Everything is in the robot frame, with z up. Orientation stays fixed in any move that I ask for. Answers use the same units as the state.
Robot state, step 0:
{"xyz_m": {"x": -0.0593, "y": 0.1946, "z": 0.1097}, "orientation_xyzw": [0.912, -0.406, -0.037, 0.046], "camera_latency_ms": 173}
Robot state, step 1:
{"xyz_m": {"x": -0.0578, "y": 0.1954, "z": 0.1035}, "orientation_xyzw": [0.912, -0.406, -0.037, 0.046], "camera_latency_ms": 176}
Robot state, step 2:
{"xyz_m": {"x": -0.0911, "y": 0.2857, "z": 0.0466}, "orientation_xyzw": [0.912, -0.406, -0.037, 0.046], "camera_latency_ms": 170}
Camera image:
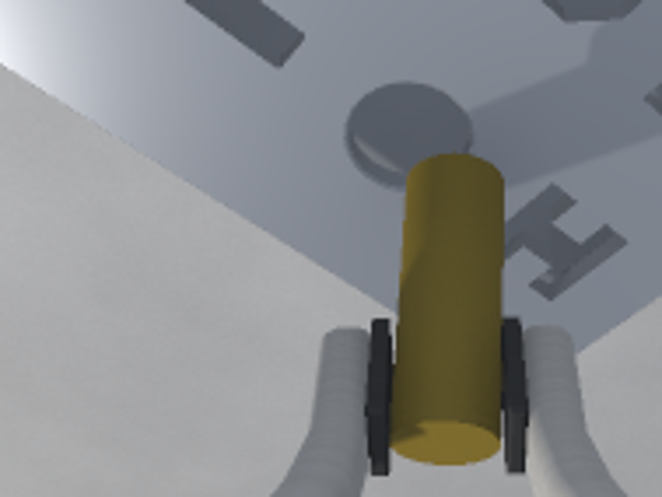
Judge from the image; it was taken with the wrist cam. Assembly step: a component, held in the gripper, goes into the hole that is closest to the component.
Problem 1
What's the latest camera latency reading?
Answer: 170 ms

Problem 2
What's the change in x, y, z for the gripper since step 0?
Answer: {"x": -0.0318, "y": 0.0911, "z": -0.0631}

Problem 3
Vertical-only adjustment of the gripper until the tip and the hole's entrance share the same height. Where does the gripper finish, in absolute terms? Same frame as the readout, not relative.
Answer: {"x": -0.0911, "y": 0.2857, "z": 0.0430}
